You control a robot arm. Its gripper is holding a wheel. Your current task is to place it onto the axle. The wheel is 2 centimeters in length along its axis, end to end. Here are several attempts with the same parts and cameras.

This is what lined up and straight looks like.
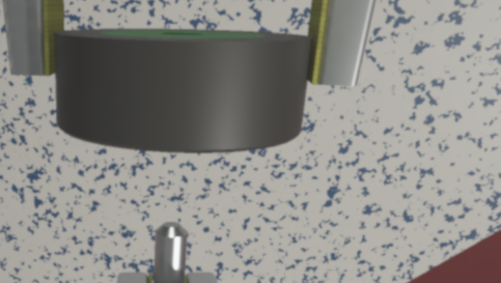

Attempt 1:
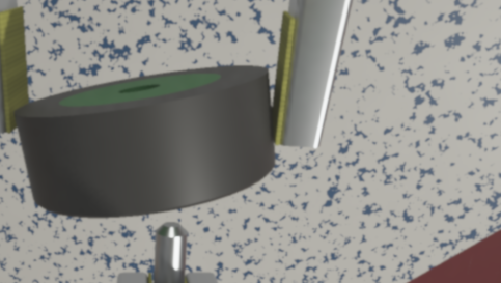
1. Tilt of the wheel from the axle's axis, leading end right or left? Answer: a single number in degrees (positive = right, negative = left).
10
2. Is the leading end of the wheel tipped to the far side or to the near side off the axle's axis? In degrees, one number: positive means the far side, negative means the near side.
0
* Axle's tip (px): (171, 224)
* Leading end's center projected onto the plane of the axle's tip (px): (150, 230)
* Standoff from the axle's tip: 13 mm
